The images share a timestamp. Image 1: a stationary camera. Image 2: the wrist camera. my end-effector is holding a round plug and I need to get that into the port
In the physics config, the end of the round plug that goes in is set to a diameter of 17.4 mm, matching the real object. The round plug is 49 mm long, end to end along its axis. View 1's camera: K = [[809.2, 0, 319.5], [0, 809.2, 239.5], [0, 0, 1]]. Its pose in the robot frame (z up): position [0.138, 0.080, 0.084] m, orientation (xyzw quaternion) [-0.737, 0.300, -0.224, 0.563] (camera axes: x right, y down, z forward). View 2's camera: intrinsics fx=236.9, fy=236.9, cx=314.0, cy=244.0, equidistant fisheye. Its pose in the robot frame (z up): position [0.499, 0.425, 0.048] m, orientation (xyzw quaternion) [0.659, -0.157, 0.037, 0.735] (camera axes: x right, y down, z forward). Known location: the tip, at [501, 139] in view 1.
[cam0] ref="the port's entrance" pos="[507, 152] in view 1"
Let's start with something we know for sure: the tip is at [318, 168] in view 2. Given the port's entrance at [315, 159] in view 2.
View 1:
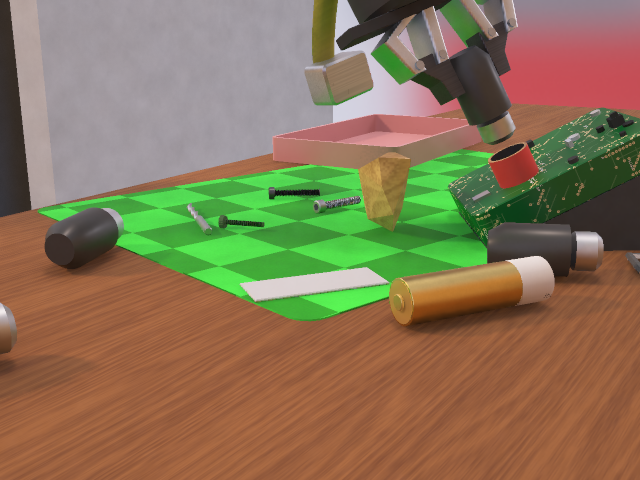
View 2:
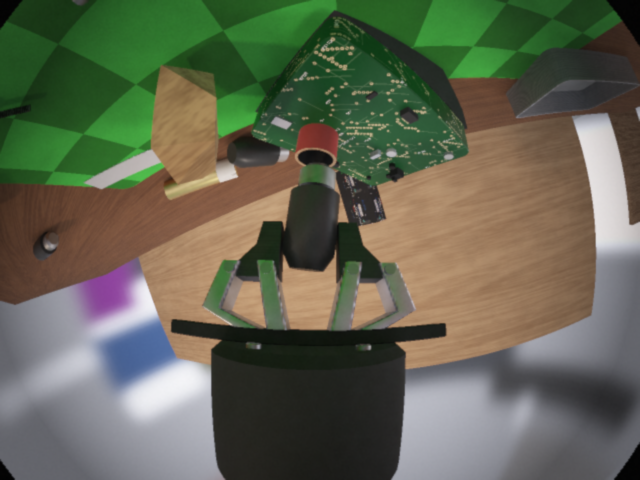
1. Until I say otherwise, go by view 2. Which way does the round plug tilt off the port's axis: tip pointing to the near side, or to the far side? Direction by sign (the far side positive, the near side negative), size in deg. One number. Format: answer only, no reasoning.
0
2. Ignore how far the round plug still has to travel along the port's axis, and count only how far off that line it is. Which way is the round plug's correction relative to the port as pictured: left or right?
Left
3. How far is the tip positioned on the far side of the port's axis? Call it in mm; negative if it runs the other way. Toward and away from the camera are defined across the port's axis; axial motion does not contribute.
-2.5
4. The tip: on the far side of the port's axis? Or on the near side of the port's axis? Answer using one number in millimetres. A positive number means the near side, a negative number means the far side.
+2.5
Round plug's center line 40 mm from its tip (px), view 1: [468, 68]
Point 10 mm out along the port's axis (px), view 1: [499, 134]
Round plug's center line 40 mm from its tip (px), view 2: [308, 250]
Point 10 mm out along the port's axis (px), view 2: [313, 176]
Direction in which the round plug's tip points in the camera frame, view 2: [0.11, -0.98, 0.17]
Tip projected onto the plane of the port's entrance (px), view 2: [320, 157]
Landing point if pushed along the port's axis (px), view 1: [506, 150]
